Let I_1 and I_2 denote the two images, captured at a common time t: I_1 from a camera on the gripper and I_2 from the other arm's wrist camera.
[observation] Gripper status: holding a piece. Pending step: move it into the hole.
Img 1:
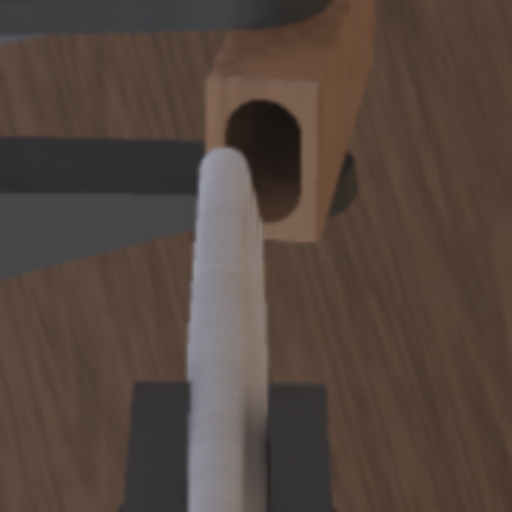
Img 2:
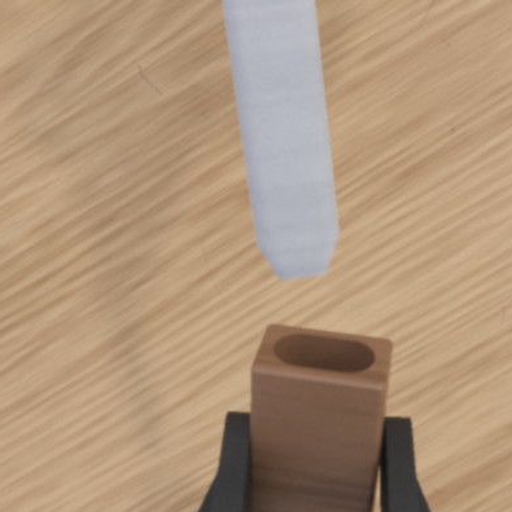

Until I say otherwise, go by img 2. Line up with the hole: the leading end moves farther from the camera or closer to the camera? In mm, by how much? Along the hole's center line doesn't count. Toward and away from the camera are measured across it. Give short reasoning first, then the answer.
Img 2: leading end at (302, 274), hole at (323, 352)
Img 1: leading end at (232, 186), hole at (263, 162)
Let g be the gap along the axis, d the offset away from img 2's camera, and s the offset to the right in img 2
s ≈ -2.8 mm
In img 2 it looks 8.1 mm out along the axis: 0.82 g + 0.57 d + 0.01 s = 8.1
In img 1 it looks -1.6 mm across the axis (right is positive): 0.9 d + 0.44 s = -1.6
Solving: g = 10.2 mm, d = -0.4 mm
So: farther, 0.4 mm

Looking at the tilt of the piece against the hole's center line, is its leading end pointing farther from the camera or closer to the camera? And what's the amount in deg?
closer, 11 degrees

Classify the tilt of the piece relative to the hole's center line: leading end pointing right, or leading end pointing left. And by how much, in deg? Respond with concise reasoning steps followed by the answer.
Leading end at (302, 274)
20 mm back along its center line: (278, 79)
If it were straight, that would be at (310, 88)
The difference has a component of 34.0 px left
At about 10.53 px/mm, that's 34.0 / 10.53 = 3.2 mm
Its rear end leans asin(3.2 / 20) = 9° that way, so its leading end points right
So: right, 9 degrees

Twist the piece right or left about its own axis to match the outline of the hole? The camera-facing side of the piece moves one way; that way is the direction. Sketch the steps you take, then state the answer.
Across its leading end, its midline runs from (278, 277) to (326, 271)
Matched to the hole, that would run from (278, 275) to (326, 273)
So it's rolled about 14° right
So: left
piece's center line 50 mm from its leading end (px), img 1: (228, 436)
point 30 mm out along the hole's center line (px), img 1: (194, 346)
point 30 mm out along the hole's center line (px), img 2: (340, 90)
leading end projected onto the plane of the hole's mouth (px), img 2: (298, 353)
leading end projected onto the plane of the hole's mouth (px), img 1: (253, 132)

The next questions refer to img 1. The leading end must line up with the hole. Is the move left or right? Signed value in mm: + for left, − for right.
-1.6

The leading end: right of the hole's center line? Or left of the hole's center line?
left
